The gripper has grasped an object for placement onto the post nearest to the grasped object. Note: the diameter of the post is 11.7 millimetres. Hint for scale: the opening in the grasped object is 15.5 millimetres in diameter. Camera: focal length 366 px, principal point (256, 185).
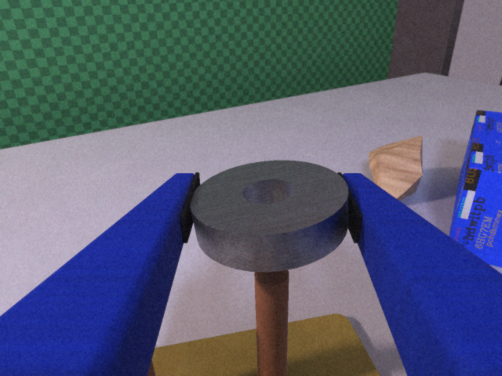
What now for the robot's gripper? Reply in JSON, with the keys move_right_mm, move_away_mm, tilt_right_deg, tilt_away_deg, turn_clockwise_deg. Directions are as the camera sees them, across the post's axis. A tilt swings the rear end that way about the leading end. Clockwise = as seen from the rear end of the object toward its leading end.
{"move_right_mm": 0.0, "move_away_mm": -0.2, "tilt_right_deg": 5, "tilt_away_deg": -1, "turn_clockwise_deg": 0}
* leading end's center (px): (271, 223)
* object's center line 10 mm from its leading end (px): (268, 195)
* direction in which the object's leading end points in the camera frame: [0.10, 0.89, 0.44]
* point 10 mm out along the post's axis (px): (271, 244)
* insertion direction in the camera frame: [0.02, 0.89, 0.46]
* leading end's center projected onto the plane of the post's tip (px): (271, 268)
